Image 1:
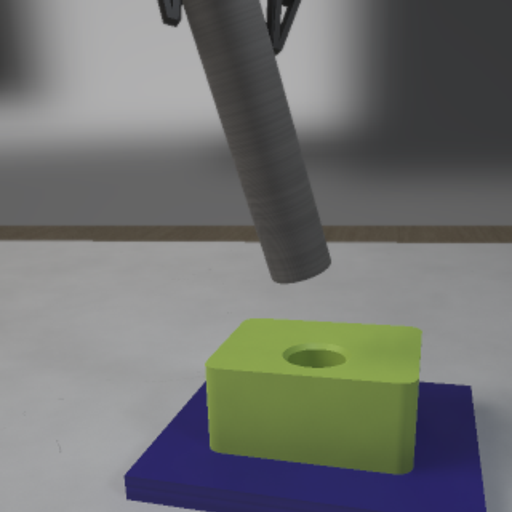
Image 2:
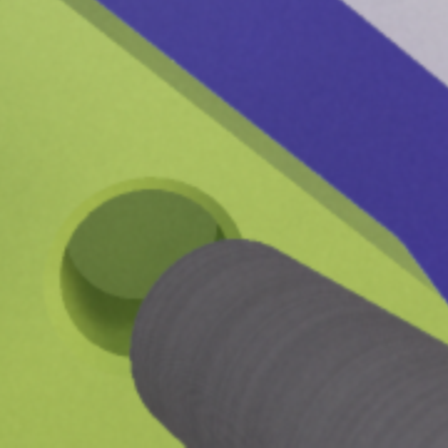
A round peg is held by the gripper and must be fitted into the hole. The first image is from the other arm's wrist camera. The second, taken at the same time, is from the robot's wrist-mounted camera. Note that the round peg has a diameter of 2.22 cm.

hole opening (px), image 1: (316, 354)
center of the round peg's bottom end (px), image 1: (301, 269)
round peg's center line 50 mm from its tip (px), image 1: (259, 131)
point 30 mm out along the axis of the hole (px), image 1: (317, 278)
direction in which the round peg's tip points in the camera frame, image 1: [0.31, 0.85, 0.42]
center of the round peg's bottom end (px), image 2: (226, 338)
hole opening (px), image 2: (147, 277)
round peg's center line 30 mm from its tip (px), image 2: (343, 424)
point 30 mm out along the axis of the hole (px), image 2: (154, 348)
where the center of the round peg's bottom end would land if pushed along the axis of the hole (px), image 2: (206, 258)
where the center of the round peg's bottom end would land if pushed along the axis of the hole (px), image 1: (301, 359)
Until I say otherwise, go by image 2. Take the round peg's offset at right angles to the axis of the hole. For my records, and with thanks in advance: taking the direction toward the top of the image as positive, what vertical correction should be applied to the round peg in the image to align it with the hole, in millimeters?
-2 mm
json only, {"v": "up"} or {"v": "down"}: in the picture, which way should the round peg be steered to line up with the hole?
{"v": "down"}
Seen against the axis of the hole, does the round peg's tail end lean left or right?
right
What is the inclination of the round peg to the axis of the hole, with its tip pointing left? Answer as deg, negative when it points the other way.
17
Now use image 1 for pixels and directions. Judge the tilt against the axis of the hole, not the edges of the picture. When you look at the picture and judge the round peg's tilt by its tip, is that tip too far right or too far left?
The tip is too far right.
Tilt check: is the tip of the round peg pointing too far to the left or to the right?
right
